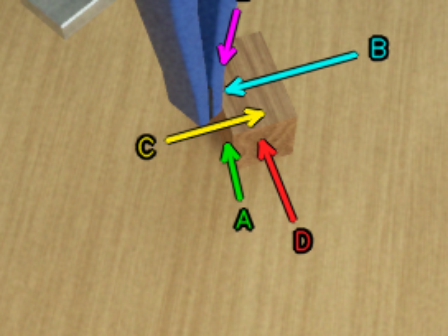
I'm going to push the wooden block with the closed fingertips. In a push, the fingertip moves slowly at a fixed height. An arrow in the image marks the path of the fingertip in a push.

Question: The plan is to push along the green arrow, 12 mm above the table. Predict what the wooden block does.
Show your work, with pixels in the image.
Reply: The push goes from [239, 198] to [227, 145].
In the image, it goes mostly up.
The center of mass is at [246, 101]. Projected to the push's height, it's at [246, 108].
The push's line passes left of the center of mass.
Pushing up, left of the center of mass, turns it clockwise.
Answer: It slides, and turns clockwise by about 15° (seen from above).
